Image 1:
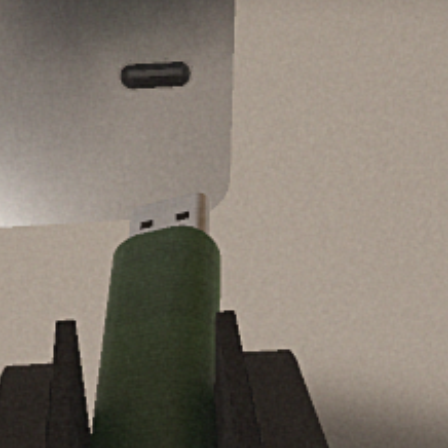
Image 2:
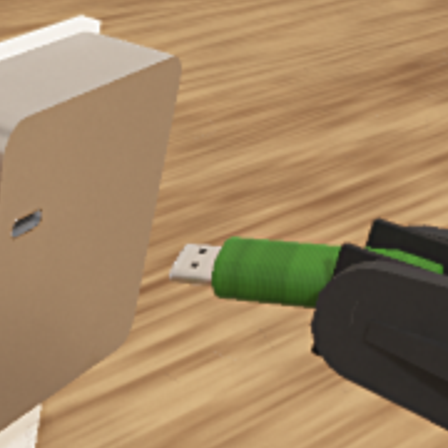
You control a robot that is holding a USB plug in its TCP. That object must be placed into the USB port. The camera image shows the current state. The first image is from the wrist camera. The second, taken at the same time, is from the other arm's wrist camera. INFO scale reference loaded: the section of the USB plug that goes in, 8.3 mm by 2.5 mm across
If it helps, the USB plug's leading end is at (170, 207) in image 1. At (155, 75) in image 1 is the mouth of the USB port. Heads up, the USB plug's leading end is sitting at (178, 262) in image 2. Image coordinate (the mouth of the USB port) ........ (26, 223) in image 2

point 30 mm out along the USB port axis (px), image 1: (168, 188)
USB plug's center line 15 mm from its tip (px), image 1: (162, 318)
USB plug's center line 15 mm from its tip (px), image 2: (274, 272)
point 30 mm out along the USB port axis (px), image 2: (187, 284)
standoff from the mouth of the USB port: 27.9 mm
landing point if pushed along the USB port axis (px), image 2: (28, 207)
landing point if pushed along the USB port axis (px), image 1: (157, 100)
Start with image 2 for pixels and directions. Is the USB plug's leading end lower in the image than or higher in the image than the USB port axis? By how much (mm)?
2.6 mm higher
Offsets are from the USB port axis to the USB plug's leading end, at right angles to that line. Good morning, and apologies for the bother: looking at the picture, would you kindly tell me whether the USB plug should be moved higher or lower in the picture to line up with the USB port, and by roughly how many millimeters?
Lower, by 2.6 mm
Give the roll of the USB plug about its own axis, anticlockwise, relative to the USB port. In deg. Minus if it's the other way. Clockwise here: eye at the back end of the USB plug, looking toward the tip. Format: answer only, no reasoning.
17
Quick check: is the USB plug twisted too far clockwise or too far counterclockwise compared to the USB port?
counterclockwise
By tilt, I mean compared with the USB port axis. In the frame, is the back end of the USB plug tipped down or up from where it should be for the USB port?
up
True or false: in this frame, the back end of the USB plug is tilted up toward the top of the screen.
True
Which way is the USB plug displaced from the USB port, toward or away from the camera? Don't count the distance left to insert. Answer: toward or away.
toward
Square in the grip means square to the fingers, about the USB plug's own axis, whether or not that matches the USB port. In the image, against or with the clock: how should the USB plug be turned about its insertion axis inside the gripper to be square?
with the clock
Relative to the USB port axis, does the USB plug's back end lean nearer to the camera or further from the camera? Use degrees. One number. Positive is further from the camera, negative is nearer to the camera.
0
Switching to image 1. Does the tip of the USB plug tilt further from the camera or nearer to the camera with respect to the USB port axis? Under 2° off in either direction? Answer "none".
nearer
